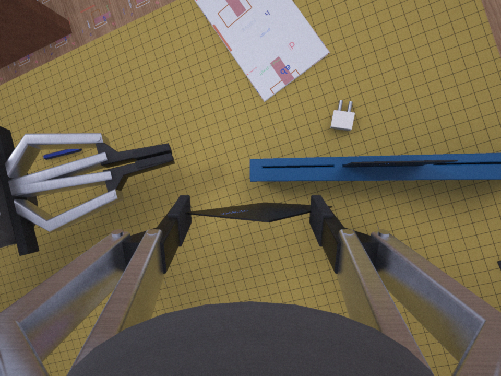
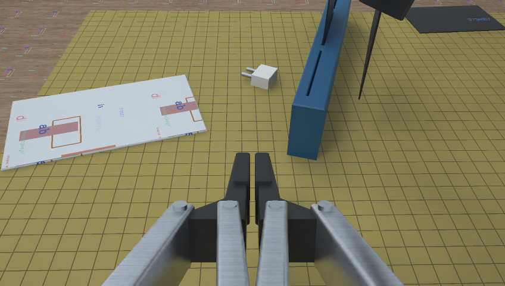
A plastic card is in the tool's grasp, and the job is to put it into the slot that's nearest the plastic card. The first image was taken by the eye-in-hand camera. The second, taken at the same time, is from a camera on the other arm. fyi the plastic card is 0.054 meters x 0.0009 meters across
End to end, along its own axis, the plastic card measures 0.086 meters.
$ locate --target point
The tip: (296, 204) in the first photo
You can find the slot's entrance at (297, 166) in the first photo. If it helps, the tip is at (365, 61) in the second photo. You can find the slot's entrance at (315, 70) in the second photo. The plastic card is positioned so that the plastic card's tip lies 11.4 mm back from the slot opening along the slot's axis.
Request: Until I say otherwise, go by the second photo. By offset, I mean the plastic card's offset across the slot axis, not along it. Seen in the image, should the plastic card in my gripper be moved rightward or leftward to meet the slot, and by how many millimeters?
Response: Leftward, 28.2 mm
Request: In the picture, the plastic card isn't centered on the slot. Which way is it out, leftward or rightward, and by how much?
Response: Rightward, 28.2 mm
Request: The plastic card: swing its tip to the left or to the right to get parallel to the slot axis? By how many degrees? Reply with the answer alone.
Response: left, 1.0°
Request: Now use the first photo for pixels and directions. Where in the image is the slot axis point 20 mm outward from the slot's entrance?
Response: (295, 165)
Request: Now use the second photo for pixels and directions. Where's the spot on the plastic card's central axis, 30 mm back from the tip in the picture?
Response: (374, 24)
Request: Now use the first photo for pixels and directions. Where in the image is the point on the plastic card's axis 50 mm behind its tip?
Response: (260, 210)
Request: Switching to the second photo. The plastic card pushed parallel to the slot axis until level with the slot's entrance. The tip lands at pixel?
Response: (362, 78)
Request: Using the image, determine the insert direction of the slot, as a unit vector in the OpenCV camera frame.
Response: [-0.02, 0.75, 0.66]
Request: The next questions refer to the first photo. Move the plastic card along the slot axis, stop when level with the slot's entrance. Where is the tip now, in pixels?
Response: (297, 203)
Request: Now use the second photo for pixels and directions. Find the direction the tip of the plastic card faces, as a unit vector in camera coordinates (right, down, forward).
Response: [0.09, 0.46, 0.88]
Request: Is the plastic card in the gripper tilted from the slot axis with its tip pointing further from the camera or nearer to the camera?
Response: further
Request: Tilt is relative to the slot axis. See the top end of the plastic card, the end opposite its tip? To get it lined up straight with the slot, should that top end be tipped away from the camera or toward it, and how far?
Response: Away from the camera, 21.9 degrees.
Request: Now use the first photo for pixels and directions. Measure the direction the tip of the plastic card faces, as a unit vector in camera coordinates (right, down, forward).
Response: [0.56, -0.02, 0.83]
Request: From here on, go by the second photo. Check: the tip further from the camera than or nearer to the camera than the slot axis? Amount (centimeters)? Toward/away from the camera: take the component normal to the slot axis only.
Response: nearer, 0.05 cm
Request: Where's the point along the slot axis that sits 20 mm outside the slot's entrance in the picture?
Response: (319, 40)
